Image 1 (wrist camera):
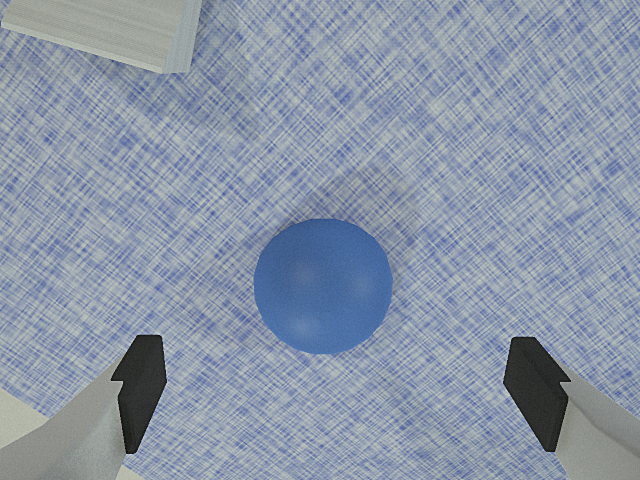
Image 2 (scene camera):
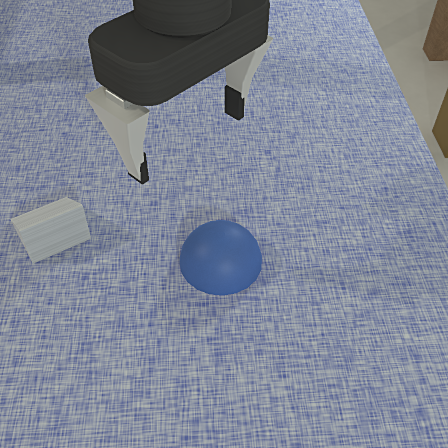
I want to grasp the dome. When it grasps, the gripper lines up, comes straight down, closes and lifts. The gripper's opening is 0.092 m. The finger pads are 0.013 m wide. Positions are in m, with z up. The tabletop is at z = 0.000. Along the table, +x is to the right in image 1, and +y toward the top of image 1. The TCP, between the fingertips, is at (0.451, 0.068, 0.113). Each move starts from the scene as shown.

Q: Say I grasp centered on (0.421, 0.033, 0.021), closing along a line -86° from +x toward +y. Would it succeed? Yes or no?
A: No

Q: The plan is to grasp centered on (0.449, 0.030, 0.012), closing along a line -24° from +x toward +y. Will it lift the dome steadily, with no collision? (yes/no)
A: yes

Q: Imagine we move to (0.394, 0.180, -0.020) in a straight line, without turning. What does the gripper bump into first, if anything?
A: The plastic wedge

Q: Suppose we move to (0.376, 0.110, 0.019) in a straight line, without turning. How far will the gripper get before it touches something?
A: All the way

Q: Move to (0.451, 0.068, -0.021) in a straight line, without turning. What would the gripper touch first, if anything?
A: The table
